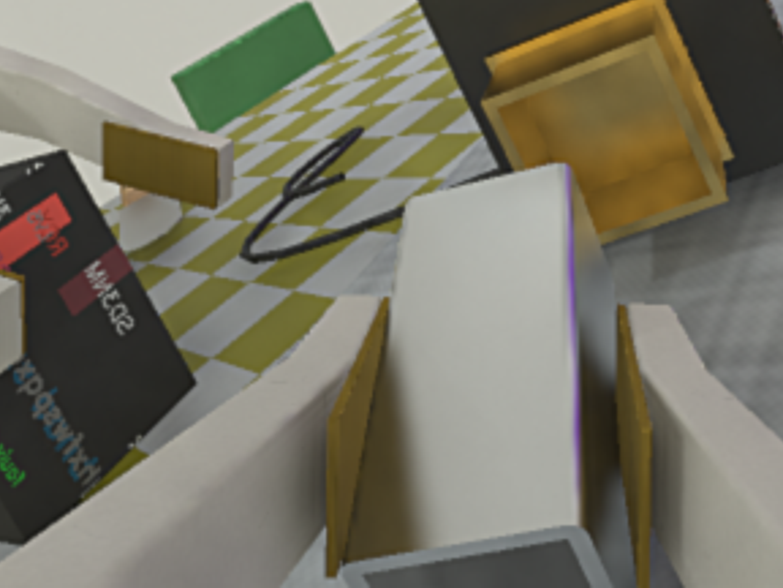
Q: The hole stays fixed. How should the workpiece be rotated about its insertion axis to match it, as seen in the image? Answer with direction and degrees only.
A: counterclockwise 8.2 degrees

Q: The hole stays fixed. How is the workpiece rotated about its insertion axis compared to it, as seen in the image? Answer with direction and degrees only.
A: clockwise 8.2 degrees

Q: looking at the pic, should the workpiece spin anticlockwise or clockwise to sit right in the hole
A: anticlockwise

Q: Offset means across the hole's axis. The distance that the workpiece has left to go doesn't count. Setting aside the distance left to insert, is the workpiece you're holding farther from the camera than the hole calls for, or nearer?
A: Farther

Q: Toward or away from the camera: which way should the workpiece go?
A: Toward the camera

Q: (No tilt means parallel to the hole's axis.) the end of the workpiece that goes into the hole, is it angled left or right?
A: left

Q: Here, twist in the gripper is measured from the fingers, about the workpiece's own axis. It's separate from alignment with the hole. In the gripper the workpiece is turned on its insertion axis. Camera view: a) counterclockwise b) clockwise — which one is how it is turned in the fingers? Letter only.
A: a

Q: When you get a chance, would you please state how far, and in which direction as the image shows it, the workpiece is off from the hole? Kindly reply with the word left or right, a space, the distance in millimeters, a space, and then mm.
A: left 13.5 mm

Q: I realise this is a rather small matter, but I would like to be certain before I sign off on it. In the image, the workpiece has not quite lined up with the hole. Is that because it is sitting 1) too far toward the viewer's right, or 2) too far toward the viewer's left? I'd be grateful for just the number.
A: 2

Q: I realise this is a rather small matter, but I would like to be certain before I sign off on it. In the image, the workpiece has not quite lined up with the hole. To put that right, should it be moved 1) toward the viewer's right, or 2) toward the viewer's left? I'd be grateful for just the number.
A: 1

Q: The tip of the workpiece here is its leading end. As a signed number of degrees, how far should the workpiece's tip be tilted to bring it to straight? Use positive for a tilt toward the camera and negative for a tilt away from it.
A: -12.5°

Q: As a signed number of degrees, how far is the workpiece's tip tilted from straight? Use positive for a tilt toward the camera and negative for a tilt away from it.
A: +12.5°

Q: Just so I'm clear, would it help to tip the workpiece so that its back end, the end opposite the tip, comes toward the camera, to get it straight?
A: Yes
